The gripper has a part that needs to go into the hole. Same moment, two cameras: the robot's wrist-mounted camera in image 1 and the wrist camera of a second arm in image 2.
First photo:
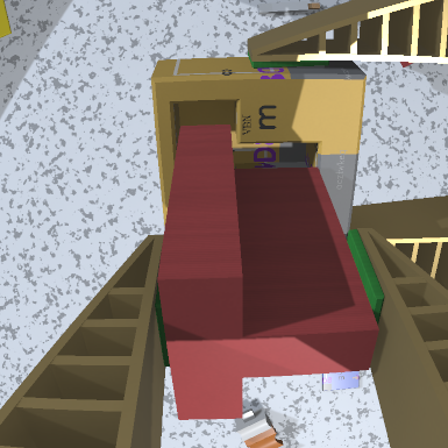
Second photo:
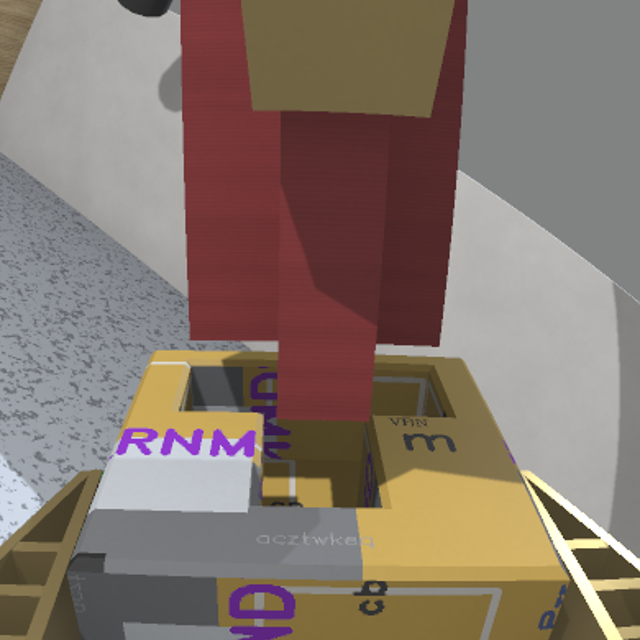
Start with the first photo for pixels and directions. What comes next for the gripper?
It's lined up and straight, so push it straight in.
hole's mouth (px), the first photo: (248, 168)
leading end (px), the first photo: (251, 185)
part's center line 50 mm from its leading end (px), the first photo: (266, 299)
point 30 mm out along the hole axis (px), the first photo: (255, 220)
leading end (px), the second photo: (317, 357)
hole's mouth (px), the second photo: (315, 420)
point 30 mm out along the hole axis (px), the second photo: (323, 230)
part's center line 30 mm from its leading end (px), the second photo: (324, 153)
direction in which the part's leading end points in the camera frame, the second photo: [0.00, 0.84, 0.55]
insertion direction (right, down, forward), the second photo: [0.00, 0.83, 0.55]
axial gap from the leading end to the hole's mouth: 10.9 mm
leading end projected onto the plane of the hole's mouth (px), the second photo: (314, 421)
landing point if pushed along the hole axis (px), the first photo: (248, 169)
